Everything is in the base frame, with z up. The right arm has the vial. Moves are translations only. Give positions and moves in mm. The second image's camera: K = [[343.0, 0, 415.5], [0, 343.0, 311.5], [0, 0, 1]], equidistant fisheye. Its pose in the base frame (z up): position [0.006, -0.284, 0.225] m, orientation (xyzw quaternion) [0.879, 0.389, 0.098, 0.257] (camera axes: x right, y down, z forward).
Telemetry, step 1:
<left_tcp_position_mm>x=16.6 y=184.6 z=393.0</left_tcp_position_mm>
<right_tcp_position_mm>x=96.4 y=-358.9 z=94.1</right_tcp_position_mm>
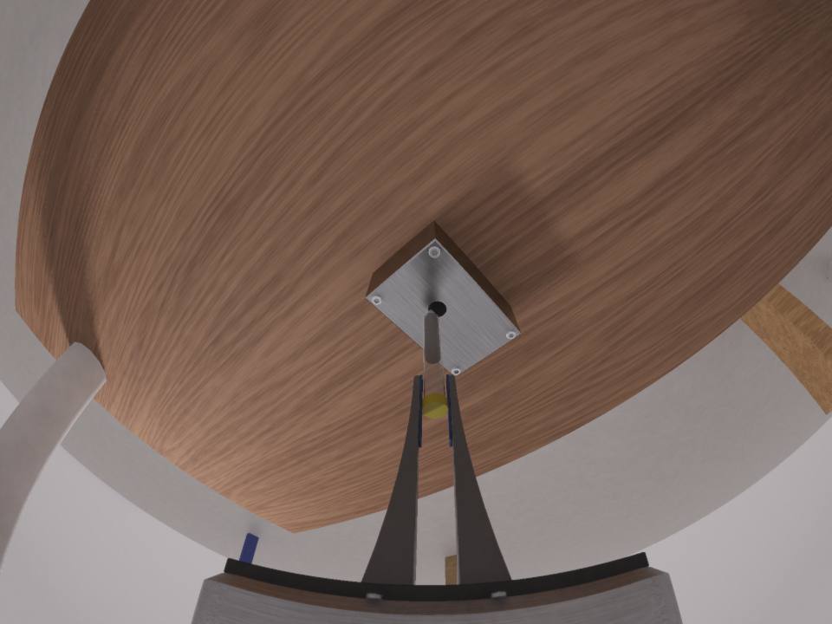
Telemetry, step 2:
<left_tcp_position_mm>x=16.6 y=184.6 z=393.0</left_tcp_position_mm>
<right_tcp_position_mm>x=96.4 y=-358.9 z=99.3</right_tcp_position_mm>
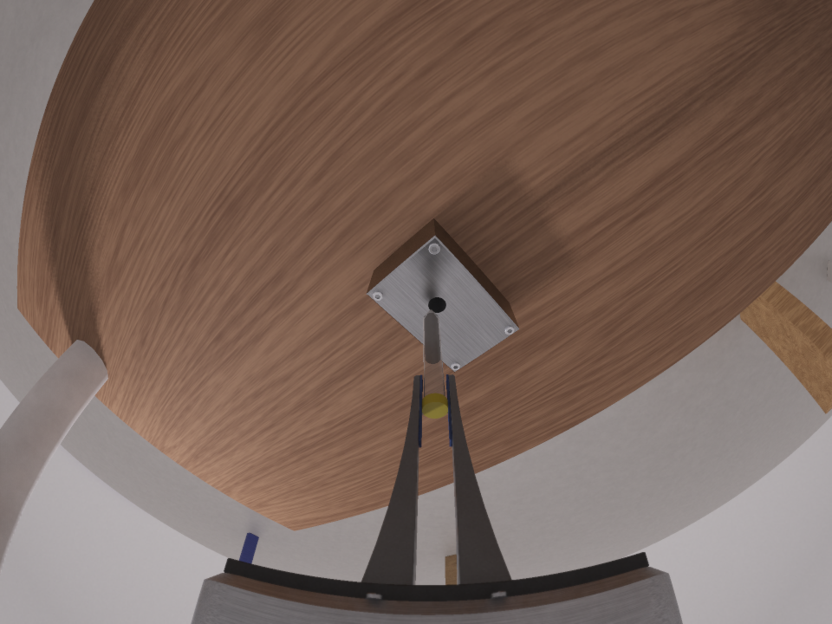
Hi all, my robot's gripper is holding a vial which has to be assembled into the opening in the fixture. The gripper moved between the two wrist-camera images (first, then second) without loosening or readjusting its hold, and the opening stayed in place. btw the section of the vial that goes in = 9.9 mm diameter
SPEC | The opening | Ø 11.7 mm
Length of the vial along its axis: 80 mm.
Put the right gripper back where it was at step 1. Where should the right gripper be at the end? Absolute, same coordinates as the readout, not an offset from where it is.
x=96.4 y=-358.9 z=94.1
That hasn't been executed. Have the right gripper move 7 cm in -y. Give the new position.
x=96.4 y=-428.9 z=99.3
